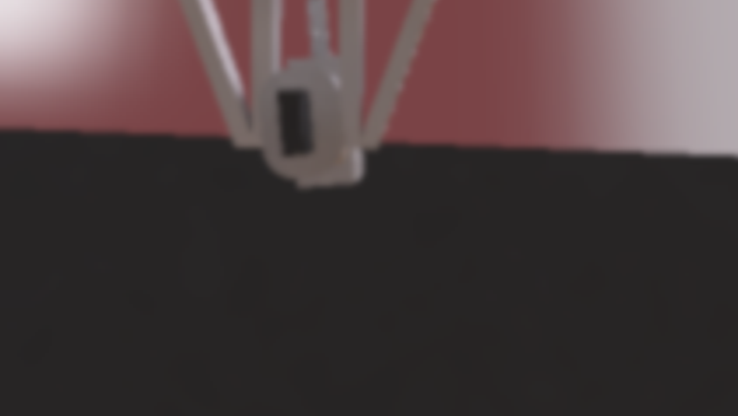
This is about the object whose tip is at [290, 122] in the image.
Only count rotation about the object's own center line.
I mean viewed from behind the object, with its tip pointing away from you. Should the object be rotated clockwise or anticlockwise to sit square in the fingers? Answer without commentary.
Anticlockwise
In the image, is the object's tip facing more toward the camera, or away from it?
Toward
